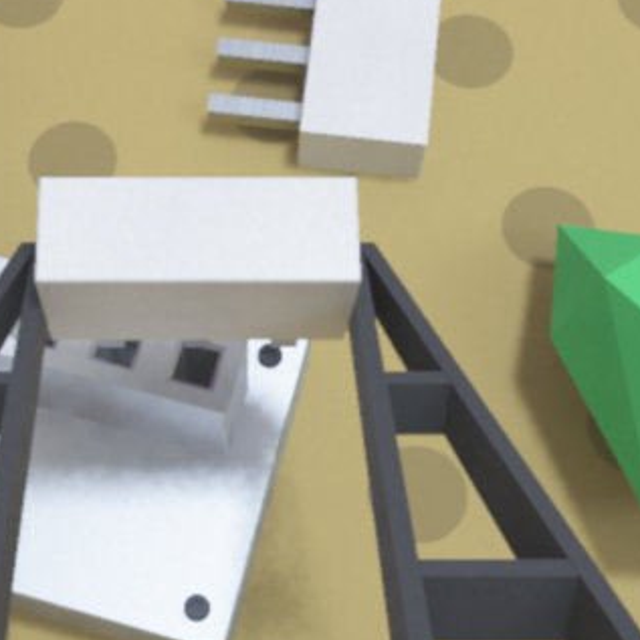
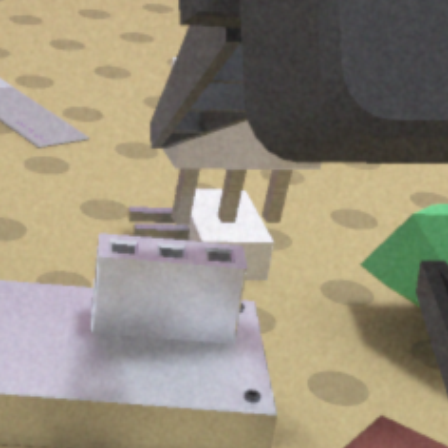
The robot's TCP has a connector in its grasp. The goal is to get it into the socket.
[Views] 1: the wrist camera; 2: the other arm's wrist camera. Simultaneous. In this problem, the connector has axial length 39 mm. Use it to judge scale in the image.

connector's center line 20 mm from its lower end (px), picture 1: [197, 285]

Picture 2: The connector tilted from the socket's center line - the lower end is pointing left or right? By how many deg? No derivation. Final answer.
3.0° left

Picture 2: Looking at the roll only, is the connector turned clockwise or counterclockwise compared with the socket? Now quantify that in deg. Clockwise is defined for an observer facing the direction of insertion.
16.2° counterclockwise

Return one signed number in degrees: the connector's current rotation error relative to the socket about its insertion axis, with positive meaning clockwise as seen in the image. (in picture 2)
-16.2
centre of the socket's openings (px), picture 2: [172, 250]
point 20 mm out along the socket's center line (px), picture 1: [105, 288]

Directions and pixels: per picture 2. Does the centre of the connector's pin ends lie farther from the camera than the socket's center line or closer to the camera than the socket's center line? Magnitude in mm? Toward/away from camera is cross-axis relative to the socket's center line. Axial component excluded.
2.4 mm farther

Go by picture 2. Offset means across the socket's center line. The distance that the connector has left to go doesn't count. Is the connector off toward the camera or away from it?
away
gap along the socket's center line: 9.3 mm
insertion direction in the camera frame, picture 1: [0.03, 0.42, 0.91]
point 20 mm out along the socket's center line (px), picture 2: [181, 176]
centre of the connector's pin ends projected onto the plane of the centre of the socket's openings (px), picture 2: [221, 253]
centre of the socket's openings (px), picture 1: [117, 342]
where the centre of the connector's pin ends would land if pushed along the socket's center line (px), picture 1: [199, 358]
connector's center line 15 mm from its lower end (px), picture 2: [237, 164]

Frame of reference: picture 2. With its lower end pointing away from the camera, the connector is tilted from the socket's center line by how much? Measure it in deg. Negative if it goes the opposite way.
+2.3

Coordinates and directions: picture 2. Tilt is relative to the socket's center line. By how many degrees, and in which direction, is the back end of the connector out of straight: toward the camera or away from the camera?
2.3°, toward the camera
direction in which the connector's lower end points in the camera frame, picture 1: [0.00, 0.37, 0.93]

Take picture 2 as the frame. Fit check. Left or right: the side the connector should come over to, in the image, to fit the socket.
Left

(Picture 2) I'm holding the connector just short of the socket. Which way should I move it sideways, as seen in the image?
Left.
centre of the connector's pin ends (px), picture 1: [197, 334]
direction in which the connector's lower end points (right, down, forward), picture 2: [-0.15, 0.85, 0.50]
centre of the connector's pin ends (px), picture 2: [226, 219]
